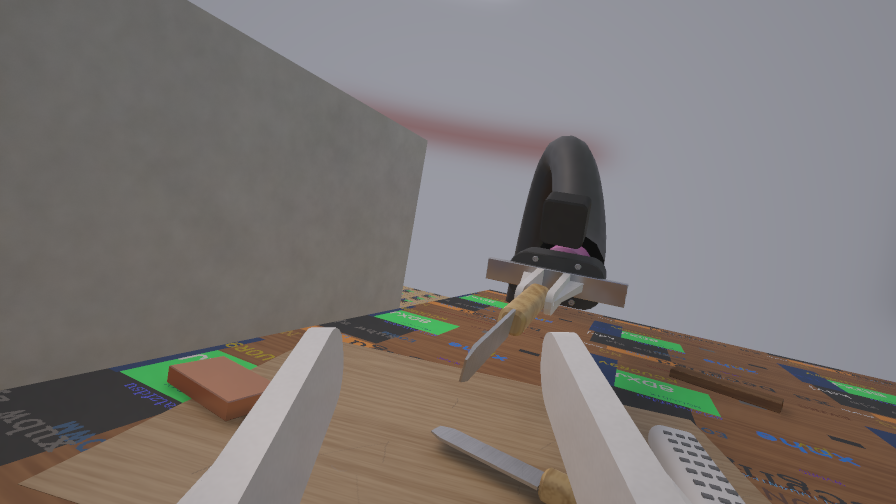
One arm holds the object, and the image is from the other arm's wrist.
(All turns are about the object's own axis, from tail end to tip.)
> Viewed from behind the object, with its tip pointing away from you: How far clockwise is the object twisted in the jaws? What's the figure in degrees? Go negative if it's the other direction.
-8
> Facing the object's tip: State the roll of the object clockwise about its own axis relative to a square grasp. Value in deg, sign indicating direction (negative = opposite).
8
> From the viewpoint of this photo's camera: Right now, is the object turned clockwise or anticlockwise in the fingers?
clockwise
